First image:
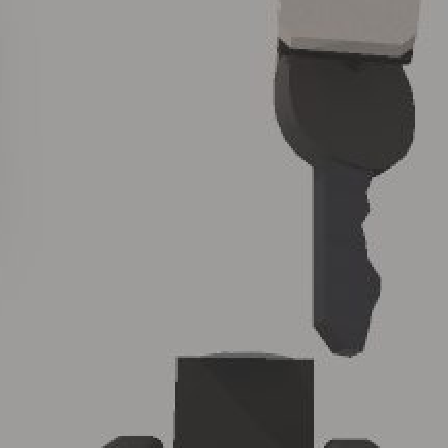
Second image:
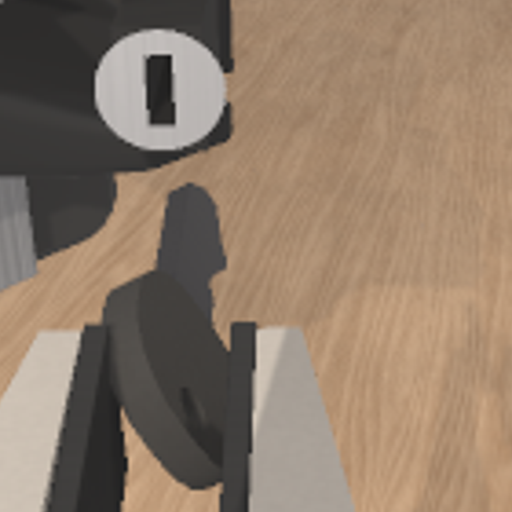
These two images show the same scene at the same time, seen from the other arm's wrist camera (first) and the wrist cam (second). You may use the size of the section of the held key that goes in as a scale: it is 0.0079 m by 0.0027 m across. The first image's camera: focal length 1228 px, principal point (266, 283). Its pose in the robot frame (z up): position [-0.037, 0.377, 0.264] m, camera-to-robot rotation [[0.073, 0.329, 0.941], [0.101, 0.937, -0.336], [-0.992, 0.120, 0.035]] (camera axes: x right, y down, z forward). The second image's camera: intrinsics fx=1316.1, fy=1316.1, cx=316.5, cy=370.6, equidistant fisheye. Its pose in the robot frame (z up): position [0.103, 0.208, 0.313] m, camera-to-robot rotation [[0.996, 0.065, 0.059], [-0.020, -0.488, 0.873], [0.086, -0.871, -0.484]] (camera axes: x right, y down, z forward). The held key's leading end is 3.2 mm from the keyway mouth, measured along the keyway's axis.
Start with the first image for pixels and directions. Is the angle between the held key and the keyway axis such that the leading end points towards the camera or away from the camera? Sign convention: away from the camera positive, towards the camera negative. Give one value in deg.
0

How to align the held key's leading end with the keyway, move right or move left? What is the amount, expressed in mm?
11.6 mm left

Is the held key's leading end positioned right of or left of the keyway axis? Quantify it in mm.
11.6 mm right

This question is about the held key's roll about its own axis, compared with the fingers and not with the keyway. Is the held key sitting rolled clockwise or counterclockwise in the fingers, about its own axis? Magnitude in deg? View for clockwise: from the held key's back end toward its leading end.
29 deg counterclockwise

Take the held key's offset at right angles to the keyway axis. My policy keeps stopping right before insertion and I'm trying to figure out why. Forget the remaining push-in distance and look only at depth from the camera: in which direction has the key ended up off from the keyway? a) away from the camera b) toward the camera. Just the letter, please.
a

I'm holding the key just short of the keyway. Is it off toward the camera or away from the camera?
It's off away from the camera.

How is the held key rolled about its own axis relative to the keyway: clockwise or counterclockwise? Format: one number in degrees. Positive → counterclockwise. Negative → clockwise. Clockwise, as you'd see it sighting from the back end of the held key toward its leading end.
29
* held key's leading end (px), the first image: (348, 352)
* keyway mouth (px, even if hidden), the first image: (245, 369)
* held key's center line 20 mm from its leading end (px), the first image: (346, 192)
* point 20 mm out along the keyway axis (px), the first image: (247, 202)
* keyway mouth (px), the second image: (159, 91)
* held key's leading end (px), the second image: (200, 202)
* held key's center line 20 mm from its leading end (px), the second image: (188, 303)
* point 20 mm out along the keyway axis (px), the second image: (139, 177)
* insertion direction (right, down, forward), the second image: [-0.01, -0.58, 0.81]
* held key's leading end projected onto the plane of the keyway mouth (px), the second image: (202, 188)
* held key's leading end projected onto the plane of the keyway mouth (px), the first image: (348, 379)
